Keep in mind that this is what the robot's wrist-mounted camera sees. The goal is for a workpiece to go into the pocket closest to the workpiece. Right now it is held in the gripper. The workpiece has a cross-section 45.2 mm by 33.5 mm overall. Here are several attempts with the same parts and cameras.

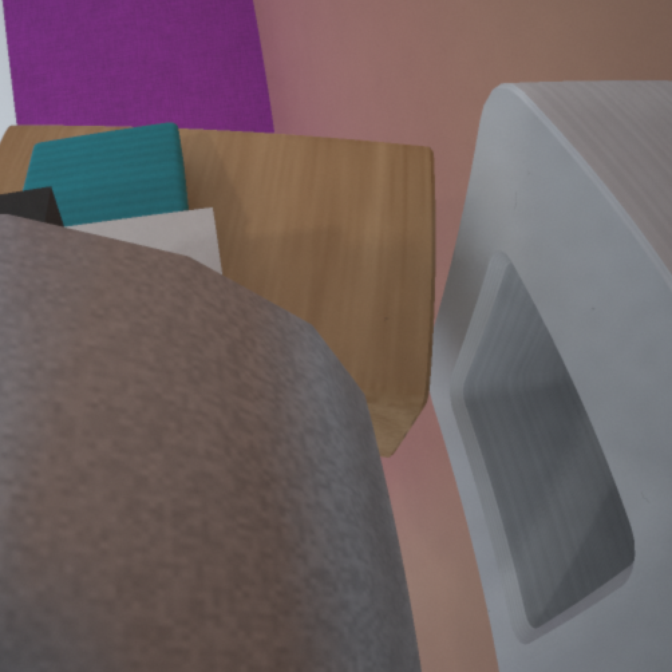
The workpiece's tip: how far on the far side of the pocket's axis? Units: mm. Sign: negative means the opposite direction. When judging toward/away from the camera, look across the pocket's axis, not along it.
17.1
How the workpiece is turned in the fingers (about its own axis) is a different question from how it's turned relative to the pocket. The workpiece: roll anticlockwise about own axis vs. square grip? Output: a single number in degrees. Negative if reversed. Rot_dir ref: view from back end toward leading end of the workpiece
-14.9
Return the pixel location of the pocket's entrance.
[521, 455]

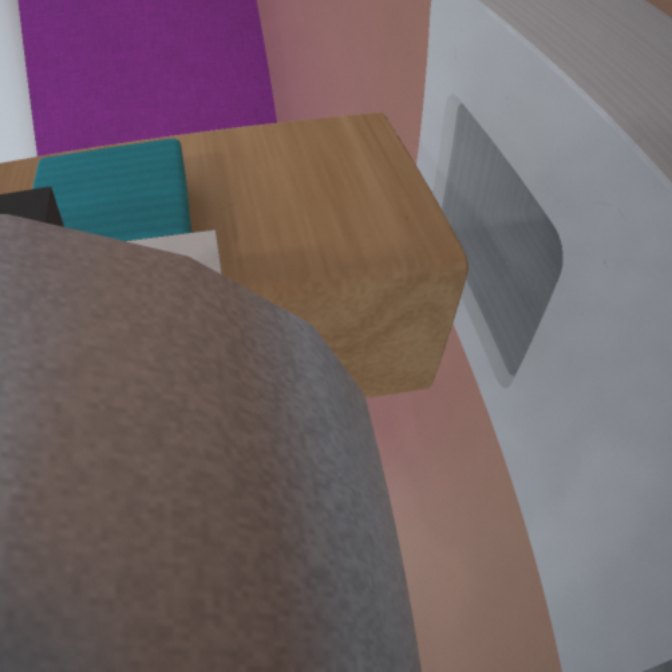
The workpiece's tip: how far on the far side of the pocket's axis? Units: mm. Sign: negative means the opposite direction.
0.0
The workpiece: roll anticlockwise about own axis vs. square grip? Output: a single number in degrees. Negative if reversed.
0.0
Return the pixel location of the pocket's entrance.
[482, 235]
